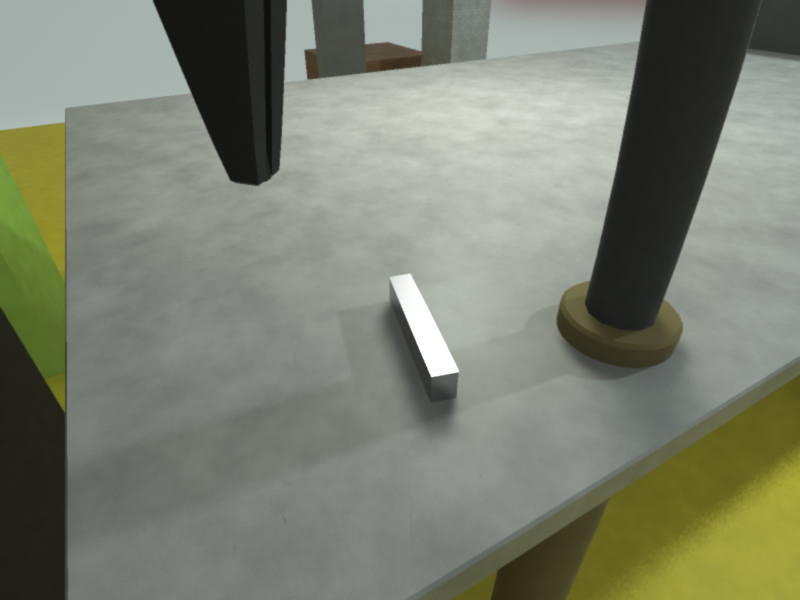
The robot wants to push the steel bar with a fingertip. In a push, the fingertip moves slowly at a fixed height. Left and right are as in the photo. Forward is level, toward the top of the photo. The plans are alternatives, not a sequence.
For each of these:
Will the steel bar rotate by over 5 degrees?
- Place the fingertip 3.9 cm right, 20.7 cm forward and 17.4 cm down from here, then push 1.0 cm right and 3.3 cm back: No.
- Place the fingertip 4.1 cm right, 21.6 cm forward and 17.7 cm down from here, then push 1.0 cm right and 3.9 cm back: No.
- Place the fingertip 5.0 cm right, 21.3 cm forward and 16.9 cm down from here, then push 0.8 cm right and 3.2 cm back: No.
